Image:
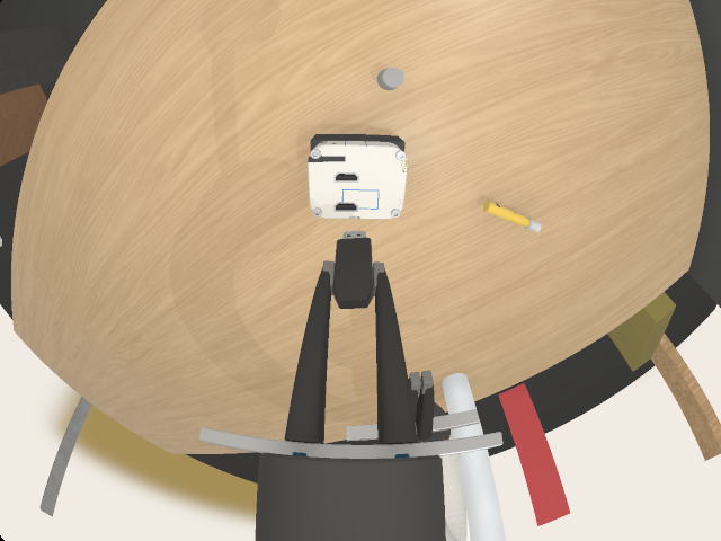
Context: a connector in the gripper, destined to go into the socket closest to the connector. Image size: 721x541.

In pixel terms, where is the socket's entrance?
(346, 206)
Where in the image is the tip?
(354, 233)
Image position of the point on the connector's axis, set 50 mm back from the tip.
(353, 303)
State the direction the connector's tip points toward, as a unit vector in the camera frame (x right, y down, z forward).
[0.00, -0.76, 0.65]
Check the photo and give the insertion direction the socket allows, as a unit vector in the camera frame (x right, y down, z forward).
[-0.03, -0.58, 0.82]
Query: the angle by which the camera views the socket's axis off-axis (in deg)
22.5°
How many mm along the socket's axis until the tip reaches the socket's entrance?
30 mm
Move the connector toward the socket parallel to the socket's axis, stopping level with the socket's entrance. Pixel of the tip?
(354, 213)
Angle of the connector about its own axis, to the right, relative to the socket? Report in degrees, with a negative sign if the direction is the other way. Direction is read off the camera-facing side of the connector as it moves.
-7.0
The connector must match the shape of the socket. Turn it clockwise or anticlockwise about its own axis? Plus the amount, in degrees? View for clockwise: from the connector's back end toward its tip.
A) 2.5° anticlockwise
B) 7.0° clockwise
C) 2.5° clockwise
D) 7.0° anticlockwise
B
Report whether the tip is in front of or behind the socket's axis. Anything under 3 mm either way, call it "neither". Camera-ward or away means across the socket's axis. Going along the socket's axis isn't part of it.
behind
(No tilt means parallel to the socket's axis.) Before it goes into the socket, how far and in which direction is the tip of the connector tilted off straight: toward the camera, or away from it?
14.6° toward the camera
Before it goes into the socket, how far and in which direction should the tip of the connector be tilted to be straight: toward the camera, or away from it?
14.6° away from the camera
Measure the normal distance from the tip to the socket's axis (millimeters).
7 mm
